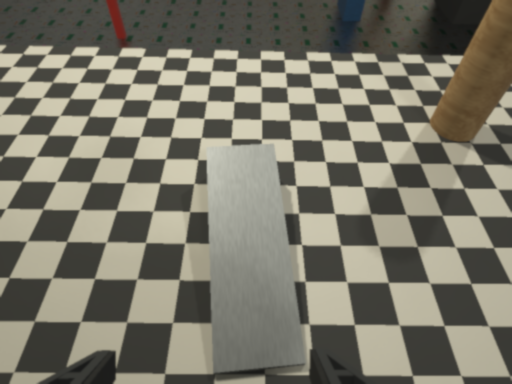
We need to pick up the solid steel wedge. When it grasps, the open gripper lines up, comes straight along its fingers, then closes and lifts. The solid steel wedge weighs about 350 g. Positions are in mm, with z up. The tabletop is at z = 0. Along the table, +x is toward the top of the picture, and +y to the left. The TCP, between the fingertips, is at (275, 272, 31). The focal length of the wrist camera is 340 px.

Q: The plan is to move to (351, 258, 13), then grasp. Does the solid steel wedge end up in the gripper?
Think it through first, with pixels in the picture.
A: Open fingertips: (197, 201) and (317, 201)
Their height above the table: 13 mm
Way in: clear.
The fingers overlap it by 7 mm from their tips.
Width at the pads: 34 mm
Once gripped, the pads press on it head-on.
Weight: about 350 g
Center of mass: (246, 221)
The pads can hold that.
Answer: Yes.
